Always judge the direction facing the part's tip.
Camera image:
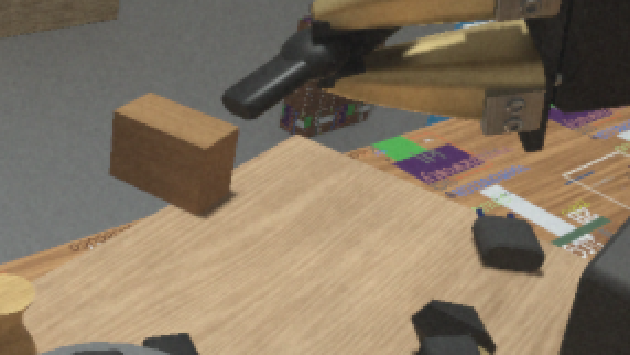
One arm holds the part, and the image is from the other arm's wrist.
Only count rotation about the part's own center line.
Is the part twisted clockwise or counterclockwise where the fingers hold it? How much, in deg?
counterclockwise, 13°

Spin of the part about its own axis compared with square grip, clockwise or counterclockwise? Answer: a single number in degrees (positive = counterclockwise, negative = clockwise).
+13
